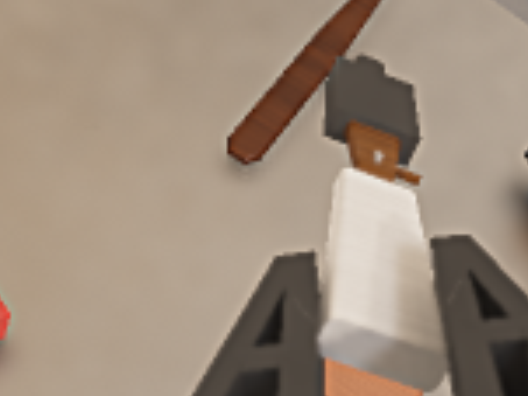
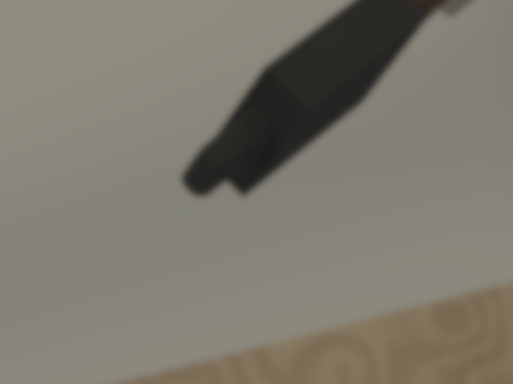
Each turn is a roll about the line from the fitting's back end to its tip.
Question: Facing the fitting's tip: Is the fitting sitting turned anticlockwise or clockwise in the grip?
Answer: anticlockwise
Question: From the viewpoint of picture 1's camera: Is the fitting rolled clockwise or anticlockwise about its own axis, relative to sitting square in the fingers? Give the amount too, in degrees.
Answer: clockwise, 29 degrees
